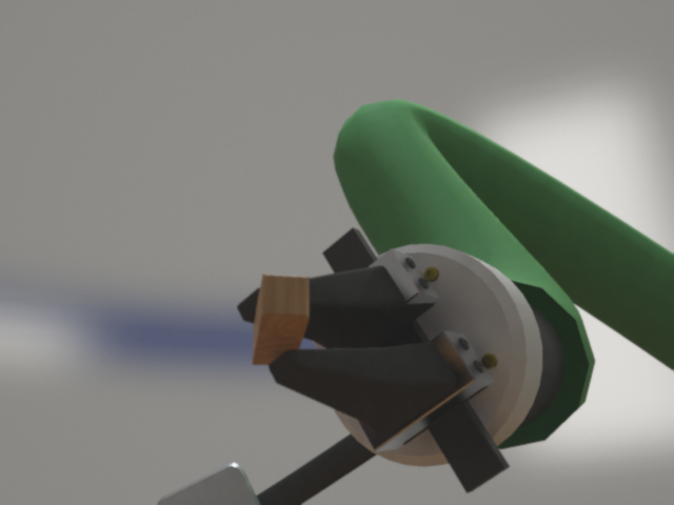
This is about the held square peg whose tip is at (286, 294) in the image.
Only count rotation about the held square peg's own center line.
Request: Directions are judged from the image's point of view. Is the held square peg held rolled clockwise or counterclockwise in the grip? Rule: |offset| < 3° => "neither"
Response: Clockwise
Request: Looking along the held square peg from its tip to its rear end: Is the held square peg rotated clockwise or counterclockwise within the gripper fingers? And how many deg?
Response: Clockwise, 27°
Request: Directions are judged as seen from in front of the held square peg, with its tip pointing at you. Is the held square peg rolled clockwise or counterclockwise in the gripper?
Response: Clockwise
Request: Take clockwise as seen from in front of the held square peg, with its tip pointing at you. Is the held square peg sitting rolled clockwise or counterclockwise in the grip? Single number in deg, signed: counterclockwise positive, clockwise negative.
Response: -27
